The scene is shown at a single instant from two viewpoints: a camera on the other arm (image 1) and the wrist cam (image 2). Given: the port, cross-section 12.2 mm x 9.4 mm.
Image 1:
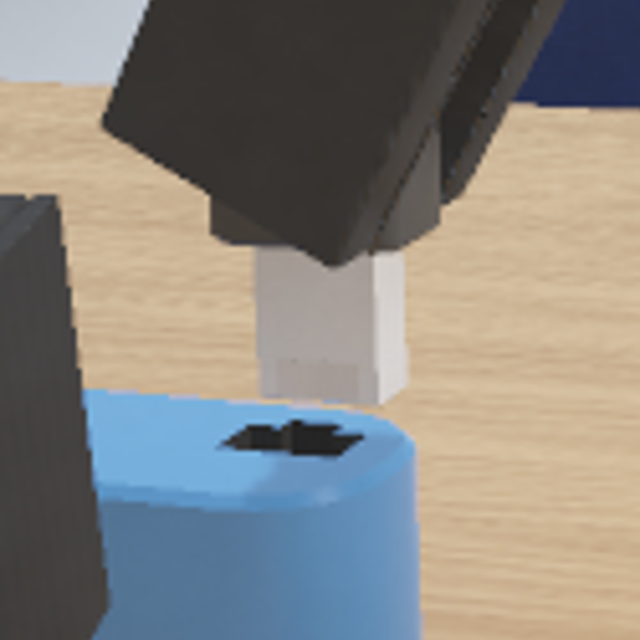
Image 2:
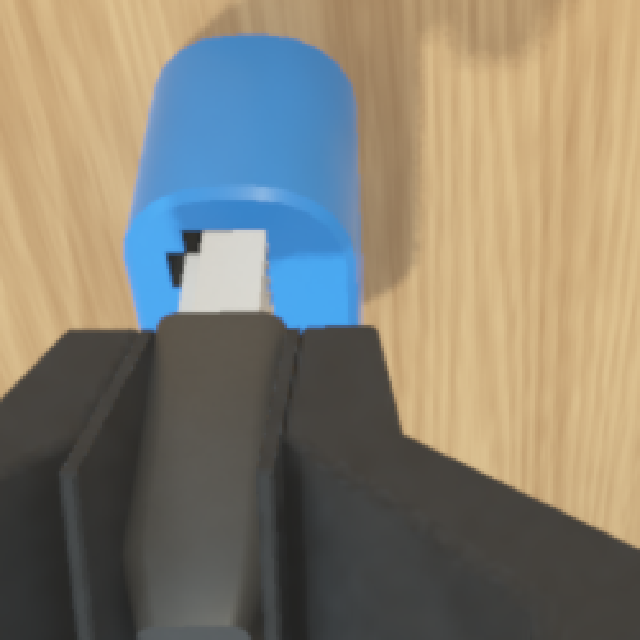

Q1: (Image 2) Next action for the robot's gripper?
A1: Shift the held Ethernet plug 2.3 mm to the left and 6.5 mm further from the camera. Then guide it straight in.
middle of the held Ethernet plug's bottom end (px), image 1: (333, 393)
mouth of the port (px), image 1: (292, 440)
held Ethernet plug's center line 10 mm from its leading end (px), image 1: (329, 288)
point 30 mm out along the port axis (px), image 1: (278, 128)
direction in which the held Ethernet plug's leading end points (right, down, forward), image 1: [-0.02, 0.97, 0.24]
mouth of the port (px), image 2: (218, 269)
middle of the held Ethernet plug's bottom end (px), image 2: (239, 269)
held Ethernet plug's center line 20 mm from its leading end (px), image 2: (225, 408)
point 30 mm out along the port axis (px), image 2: (194, 475)
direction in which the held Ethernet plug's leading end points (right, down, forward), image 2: [-0.02, -0.74, 0.67]
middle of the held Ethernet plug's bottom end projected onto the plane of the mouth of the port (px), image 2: (243, 230)
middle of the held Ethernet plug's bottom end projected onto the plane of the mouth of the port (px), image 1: (336, 457)
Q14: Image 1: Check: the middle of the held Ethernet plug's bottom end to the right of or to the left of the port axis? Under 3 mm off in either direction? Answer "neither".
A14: right
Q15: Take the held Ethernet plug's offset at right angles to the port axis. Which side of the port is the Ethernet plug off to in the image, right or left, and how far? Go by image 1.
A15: Right, 3.9 mm
